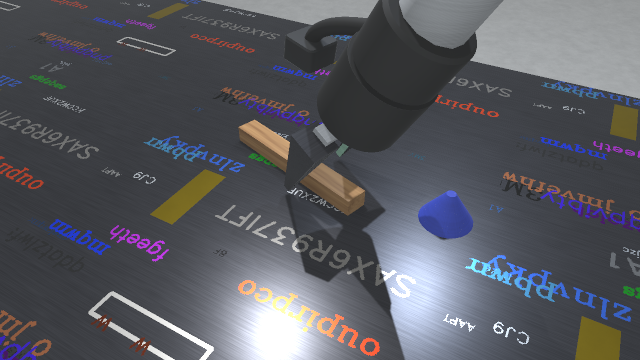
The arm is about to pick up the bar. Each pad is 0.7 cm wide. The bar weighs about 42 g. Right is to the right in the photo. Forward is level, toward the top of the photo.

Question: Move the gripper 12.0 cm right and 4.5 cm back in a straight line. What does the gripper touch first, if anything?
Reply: The bar
